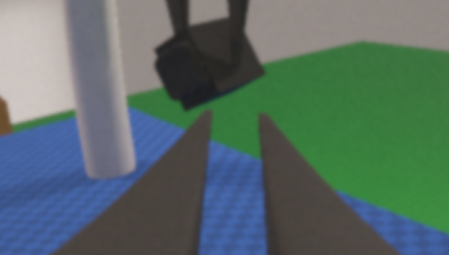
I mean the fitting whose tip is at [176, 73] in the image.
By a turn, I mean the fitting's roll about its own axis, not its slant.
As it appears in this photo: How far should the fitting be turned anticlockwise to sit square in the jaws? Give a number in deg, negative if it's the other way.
-18
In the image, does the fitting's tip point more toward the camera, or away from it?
toward
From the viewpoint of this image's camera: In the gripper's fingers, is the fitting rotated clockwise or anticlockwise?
anticlockwise
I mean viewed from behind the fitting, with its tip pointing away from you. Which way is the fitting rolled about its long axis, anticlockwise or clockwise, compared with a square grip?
clockwise
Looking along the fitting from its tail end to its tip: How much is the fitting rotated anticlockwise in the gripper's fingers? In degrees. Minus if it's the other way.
-18
